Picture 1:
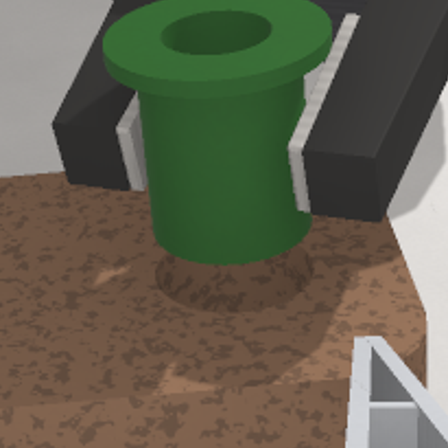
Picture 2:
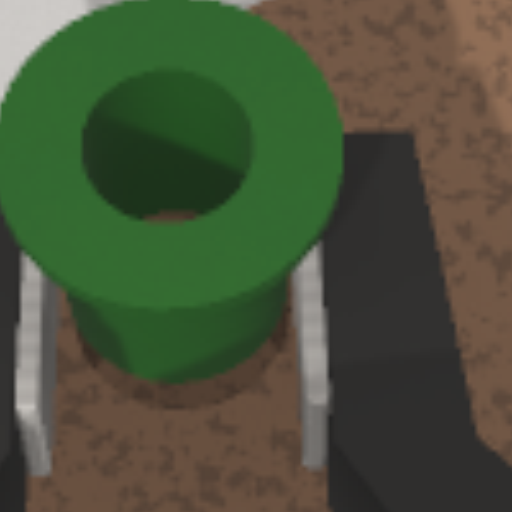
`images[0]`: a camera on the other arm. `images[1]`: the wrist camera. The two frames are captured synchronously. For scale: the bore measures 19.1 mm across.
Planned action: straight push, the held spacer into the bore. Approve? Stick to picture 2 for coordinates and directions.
Yes. It's lined up and straight, so guide it straight in.
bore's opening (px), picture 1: (233, 269)
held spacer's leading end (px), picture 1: (232, 222)
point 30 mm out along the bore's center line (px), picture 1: (219, 37)
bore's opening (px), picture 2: (181, 306)
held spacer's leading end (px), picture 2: (176, 278)
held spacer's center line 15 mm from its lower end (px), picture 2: (171, 201)
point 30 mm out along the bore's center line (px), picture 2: (165, 157)
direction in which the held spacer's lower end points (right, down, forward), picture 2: [0.09, 0.46, 0.88]
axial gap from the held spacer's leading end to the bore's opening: 6 mm
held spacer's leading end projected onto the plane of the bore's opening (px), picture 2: (179, 305)
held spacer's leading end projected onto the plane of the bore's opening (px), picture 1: (234, 270)
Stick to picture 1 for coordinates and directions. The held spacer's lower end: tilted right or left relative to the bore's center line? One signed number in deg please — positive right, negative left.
1
